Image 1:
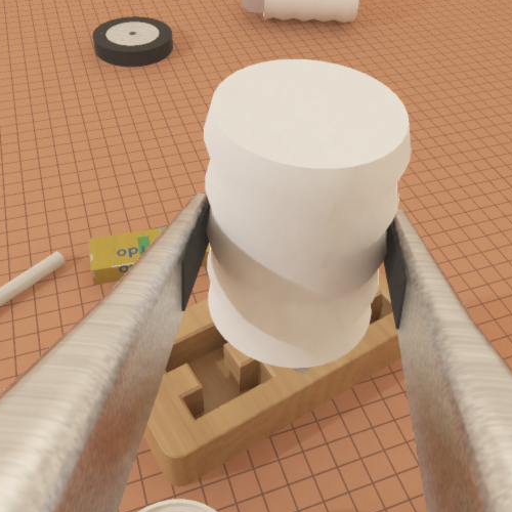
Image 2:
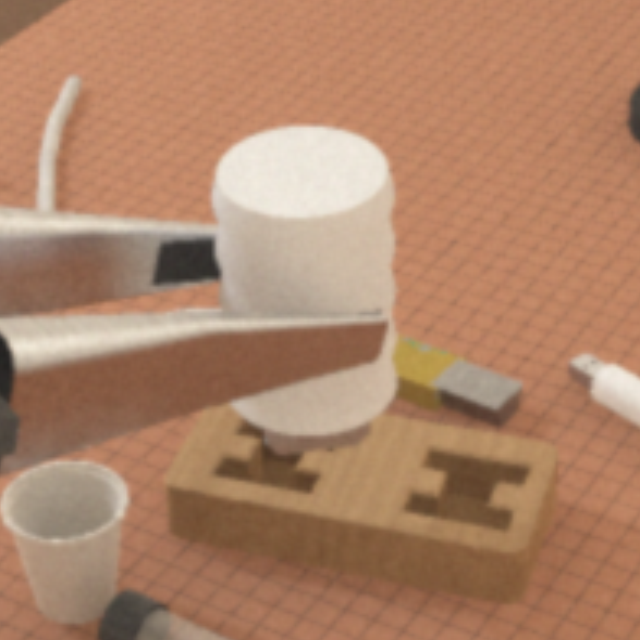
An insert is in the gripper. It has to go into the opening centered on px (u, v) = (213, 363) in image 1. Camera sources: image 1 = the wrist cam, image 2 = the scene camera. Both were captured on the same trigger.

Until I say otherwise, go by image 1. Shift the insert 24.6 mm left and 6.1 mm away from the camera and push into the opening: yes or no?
No. Roll the insert 26° clockwise, as seen from its rear end. Then make that move, and guide it straight in.
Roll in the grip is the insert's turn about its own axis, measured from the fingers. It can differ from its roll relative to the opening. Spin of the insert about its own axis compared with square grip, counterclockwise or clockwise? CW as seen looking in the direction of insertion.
Clockwise
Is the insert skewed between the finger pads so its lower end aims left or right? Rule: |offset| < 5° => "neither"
neither
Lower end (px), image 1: [286, 331]
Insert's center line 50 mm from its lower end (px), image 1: [298, 220]
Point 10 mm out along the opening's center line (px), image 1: [212, 346]
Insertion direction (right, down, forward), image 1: [-0.05, 0.76, 0.65]
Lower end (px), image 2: [312, 426]
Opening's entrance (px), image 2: [277, 452]
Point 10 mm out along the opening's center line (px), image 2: [276, 426]
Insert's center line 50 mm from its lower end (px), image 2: [306, 284]
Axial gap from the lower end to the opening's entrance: 27.0 mm
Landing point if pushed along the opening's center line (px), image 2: [314, 498]
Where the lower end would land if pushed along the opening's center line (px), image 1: [282, 378]
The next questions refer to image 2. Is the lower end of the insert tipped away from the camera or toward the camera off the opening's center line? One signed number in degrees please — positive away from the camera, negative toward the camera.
1
